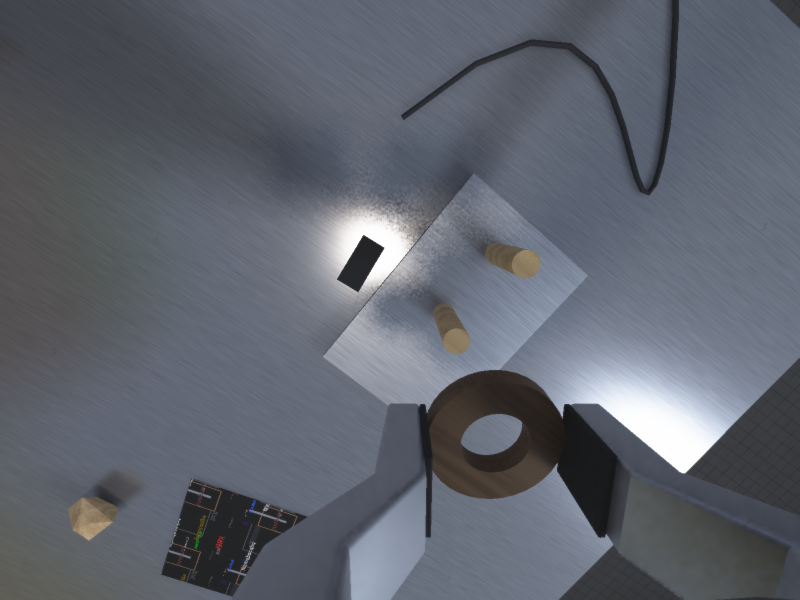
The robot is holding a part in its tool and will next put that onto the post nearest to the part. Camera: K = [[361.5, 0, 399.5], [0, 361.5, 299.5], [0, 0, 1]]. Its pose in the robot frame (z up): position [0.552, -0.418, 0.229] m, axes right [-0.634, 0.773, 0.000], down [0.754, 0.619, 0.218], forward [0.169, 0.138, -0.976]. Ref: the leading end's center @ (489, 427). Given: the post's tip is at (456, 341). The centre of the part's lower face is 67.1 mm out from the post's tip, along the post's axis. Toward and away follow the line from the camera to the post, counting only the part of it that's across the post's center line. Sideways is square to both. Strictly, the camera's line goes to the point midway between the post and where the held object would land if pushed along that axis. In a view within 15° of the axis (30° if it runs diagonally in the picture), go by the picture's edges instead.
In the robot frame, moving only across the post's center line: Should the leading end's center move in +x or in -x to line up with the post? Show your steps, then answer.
Move right ≈ 2.1 mm, along [-0.90, 0.44, 0.00]
Move away from the camera ≈ -4.4 mm, along [0.44, 0.90, 0.00]
x: 2.1 × -0.9 + -4.4 × 0.44 = -3.8 mm
=> -x
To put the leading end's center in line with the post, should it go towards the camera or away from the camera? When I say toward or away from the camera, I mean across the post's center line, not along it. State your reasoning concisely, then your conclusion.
Leading end at (489, 427), post at (456, 341)
Gap along the axis ≈ 67.1 mm
Pushed straight on, it lands at (456, 350)
Its miss has a component of 8.5 px away from the camera
Scale that way ≈ 1.93 px/mm
Offset = 8.5 / 1.93 = 4.4 mm
=> Towards
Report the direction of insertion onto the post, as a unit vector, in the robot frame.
[0.00, 0.00, -1.00]
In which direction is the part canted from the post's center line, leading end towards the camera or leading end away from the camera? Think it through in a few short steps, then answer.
If it were straight, the part would be seen about 34° from end-on
It's seen about 39° from end-on
Its rear end leans 39 - 34 = 5° away from the camera, so its leading end points towards the camera
=> Towards
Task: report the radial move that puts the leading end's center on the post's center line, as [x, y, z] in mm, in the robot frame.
[-3.8, -3.0, 0.0]
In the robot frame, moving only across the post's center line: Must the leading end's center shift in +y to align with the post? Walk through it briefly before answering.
Move right ≈ 2.1 mm, along [-0.90, 0.44, 0.00]
Move away from the camera ≈ -4.4 mm, along [0.44, 0.90, 0.00]
y: 2.1 × 0.44 + -4.4 × 0.9 = -3.0 mm
=> No
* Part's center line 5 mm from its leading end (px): (493, 438)
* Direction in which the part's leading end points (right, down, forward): [-0.02, -0.30, 0.95]
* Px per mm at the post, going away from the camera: 1.9
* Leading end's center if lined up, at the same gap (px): (490, 413)
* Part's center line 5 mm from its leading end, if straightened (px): (493, 437)
